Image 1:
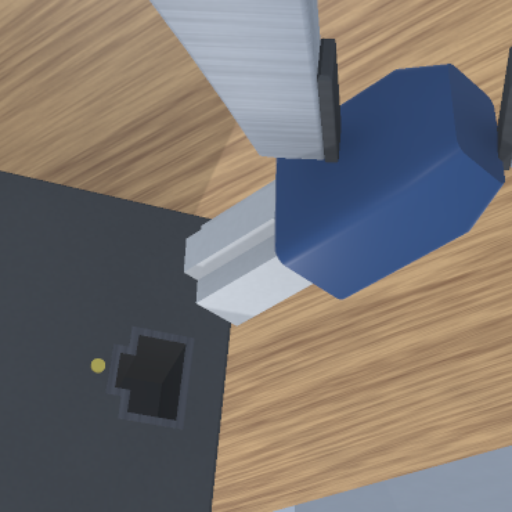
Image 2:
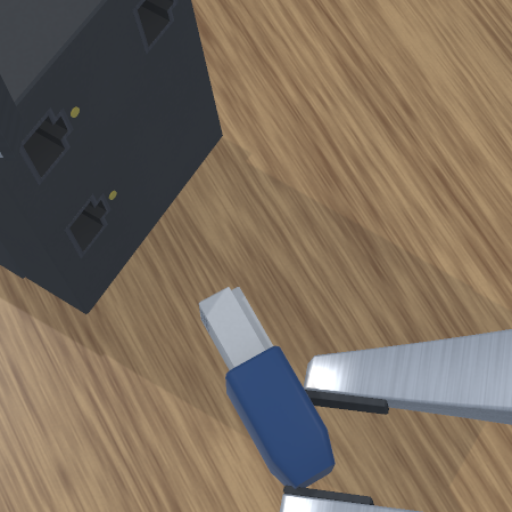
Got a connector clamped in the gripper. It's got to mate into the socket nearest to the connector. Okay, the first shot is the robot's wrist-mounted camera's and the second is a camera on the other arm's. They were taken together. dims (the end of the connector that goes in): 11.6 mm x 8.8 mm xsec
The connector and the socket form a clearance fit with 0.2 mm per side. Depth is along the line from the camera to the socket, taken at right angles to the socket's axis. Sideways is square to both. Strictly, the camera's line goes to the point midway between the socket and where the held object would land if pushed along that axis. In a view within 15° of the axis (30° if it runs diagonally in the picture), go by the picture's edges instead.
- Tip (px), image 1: (217, 276)
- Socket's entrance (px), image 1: (157, 377)
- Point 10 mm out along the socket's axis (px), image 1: (174, 348)
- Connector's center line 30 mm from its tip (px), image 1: (408, 162)
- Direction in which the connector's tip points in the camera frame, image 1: [-0.76, 0.45, 0.47]
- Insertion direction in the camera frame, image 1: [-0.38, 0.51, 0.77]
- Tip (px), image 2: (214, 302)
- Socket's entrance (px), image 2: (86, 226)
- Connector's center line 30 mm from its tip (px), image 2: (289, 436)
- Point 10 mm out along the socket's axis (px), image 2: (126, 250)
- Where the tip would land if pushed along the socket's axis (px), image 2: (86, 227)
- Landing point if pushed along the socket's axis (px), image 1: (157, 377)
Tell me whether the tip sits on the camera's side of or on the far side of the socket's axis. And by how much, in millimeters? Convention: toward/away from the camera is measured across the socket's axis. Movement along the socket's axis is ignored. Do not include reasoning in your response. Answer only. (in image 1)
0.0 mm
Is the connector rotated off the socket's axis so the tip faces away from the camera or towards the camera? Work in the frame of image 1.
Towards
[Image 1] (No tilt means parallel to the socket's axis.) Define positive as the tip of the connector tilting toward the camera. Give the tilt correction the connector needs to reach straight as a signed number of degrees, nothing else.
-18
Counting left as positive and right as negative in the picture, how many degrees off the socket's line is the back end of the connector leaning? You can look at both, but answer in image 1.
-23°
